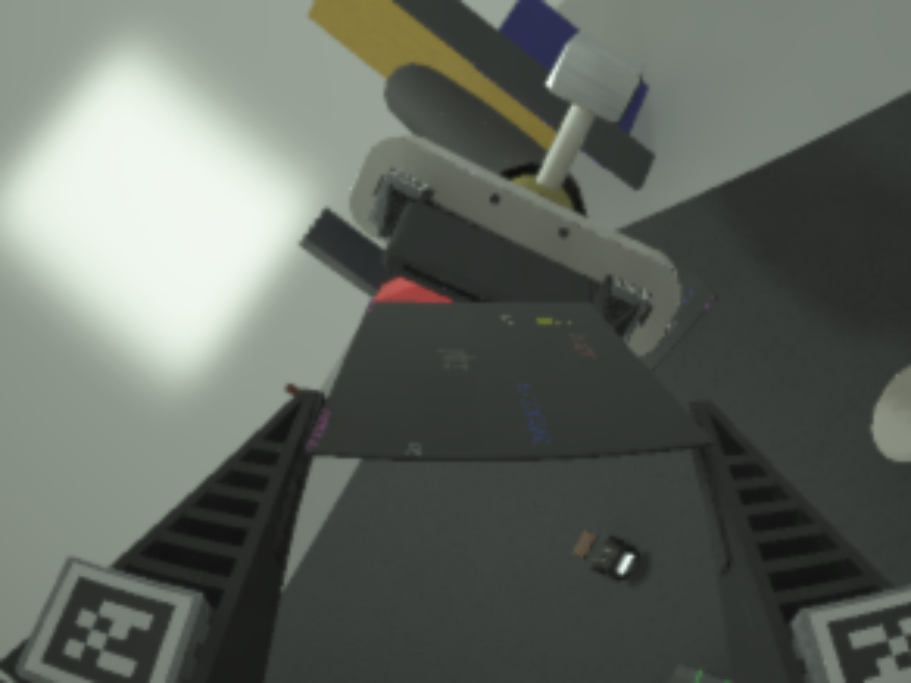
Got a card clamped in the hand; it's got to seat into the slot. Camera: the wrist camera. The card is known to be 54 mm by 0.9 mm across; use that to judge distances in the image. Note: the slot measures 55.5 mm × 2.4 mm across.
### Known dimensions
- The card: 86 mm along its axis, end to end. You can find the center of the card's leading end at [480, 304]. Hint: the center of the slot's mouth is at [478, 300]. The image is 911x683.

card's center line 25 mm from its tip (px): [486, 332]
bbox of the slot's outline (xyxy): [402, 264, 553, 333]
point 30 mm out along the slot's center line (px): [468, 352]
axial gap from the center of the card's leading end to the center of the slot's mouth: 59.5 mm
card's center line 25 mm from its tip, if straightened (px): [469, 366]
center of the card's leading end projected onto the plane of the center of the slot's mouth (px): [499, 203]
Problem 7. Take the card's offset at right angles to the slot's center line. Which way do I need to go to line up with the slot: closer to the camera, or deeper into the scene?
Deeper into the scene.
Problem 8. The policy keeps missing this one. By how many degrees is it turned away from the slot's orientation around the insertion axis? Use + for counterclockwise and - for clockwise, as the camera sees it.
24°
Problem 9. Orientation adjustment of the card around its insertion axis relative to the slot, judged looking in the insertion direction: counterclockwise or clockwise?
clockwise
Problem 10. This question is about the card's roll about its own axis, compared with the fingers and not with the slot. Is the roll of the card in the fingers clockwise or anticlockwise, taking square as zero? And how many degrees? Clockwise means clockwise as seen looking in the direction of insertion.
1 deg anticlockwise
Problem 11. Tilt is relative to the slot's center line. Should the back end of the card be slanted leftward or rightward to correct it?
It should be slanted leftward.
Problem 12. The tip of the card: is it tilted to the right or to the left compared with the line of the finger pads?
left
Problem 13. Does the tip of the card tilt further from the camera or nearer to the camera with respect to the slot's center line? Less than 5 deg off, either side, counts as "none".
further
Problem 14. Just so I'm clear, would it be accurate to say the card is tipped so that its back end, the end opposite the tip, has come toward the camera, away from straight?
Yes
